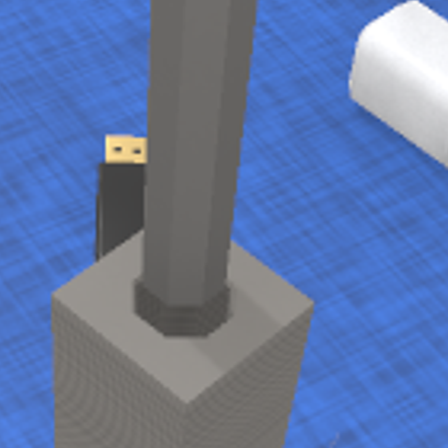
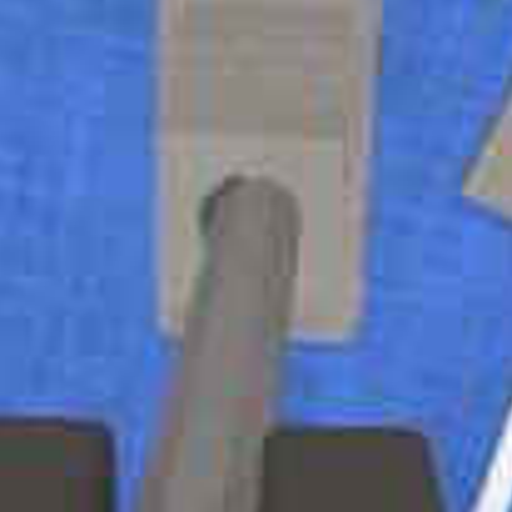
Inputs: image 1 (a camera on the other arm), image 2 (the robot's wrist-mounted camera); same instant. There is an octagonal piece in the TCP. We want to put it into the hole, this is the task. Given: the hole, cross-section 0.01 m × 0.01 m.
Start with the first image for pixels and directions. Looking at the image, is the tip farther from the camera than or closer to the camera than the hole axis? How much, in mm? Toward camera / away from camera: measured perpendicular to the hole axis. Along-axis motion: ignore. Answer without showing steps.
1.9 mm farther
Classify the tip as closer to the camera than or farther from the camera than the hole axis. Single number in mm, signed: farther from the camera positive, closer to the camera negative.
1.9
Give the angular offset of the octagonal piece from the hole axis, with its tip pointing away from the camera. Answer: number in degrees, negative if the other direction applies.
2
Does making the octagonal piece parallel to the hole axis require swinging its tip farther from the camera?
no
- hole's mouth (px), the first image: (184, 298)
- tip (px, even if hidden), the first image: (183, 275)
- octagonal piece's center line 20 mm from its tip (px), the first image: (194, 131)
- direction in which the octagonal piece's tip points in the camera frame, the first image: [-0.06, 0.47, 0.88]
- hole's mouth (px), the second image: (247, 224)
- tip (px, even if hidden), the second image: (259, 216)
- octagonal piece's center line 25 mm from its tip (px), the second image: (238, 322)
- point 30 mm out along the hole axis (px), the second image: (232, 353)
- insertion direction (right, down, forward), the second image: [0.03, -0.46, 0.89]
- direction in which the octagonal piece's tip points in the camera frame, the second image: [0.07, -0.47, 0.88]
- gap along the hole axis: 1.2 mm
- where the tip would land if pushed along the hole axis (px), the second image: (260, 212)
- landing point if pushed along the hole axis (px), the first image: (182, 284)
